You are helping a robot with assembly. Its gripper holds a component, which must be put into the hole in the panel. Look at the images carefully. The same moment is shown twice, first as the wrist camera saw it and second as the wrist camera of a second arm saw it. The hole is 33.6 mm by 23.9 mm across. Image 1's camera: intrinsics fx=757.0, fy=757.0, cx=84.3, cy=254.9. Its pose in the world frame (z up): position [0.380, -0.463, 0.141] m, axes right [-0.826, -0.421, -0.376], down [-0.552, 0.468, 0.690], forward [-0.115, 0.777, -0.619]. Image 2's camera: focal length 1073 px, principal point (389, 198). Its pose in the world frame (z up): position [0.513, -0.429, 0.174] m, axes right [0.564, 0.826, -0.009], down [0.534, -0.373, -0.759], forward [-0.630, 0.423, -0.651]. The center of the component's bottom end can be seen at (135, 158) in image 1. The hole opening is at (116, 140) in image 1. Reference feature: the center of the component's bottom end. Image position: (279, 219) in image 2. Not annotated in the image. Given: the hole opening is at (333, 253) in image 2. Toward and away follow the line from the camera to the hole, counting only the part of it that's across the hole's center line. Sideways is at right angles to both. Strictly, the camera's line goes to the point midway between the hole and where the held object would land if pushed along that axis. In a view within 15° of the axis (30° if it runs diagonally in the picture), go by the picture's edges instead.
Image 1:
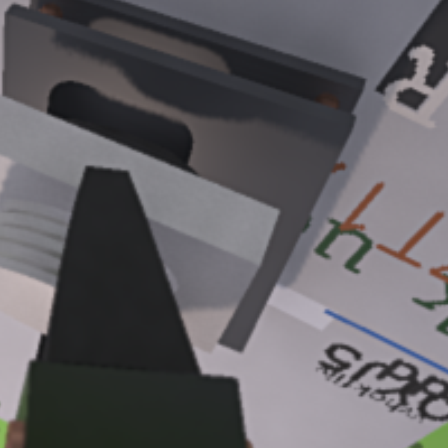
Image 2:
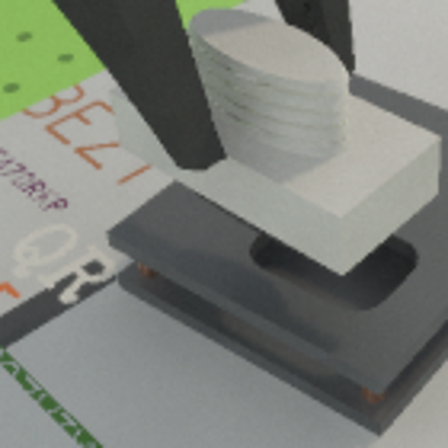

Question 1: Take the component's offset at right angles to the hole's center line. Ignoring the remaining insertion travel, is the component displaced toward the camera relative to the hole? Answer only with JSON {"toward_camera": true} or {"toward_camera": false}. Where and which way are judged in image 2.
{"toward_camera": true}

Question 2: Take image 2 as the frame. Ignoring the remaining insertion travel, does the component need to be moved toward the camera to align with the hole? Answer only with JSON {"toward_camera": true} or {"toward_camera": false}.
{"toward_camera": false}

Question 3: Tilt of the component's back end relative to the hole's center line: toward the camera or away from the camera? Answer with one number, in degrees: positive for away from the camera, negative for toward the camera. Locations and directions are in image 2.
-0.4

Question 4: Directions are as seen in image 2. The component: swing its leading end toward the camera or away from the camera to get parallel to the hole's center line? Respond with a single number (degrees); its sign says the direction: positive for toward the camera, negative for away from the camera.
0.4

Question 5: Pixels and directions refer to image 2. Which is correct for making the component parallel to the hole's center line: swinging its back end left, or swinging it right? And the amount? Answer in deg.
Left, 1.0°

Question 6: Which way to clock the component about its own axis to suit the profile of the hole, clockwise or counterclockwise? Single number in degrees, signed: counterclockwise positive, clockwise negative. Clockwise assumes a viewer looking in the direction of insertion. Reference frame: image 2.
3.1
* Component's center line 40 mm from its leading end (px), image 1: (52, 302)
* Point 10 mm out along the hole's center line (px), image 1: (99, 168)
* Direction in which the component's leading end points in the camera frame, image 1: [0.39, -0.69, 0.61]
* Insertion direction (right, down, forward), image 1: [0.38, -0.69, 0.62]
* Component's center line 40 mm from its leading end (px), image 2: (266, 52)
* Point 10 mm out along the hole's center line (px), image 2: (331, 218)
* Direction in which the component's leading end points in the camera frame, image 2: [-0.01, 0.76, 0.65]
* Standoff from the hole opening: 11.7 mm
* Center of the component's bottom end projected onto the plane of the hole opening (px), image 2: (283, 260)
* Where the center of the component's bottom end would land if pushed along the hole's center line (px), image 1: (153, 124)
